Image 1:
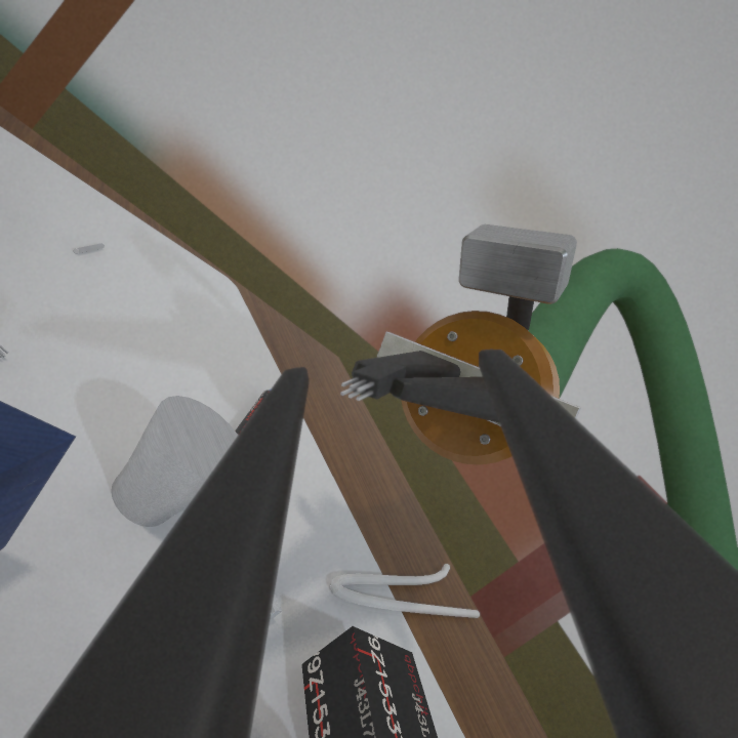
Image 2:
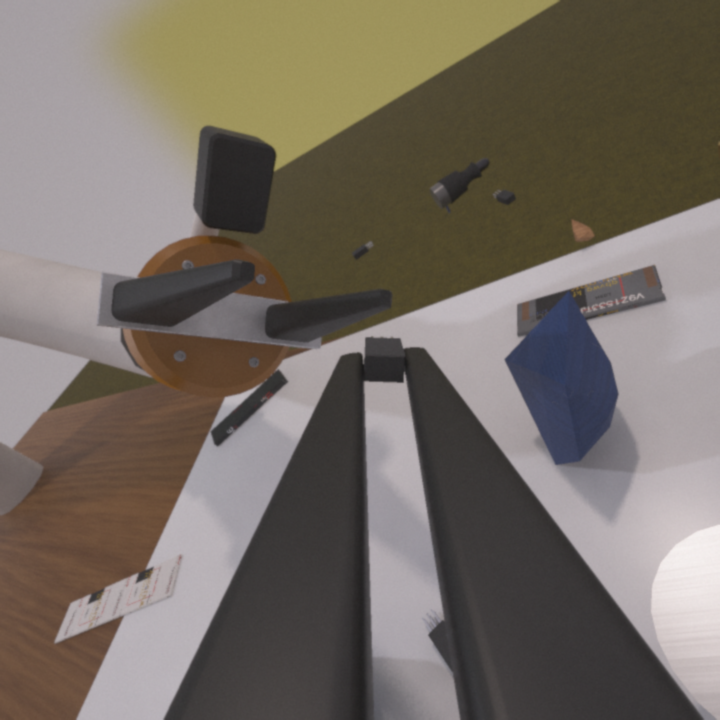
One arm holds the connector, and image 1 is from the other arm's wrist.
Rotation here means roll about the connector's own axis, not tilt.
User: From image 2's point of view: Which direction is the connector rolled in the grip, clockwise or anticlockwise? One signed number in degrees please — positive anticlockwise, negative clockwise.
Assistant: -8
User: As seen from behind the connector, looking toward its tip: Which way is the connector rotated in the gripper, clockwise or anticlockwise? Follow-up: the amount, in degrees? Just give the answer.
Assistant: clockwise, 8°
